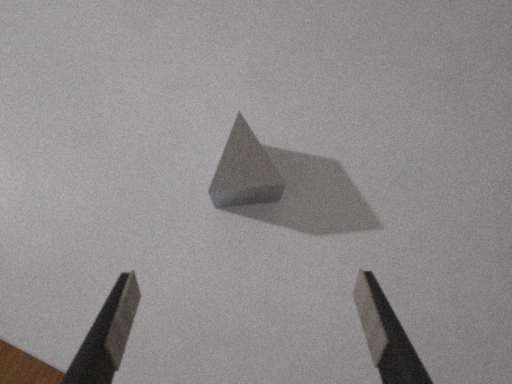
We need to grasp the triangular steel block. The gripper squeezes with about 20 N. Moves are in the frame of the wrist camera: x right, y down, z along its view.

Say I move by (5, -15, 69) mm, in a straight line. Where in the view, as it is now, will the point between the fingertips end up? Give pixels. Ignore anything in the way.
(260, 215)

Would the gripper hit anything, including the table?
No.
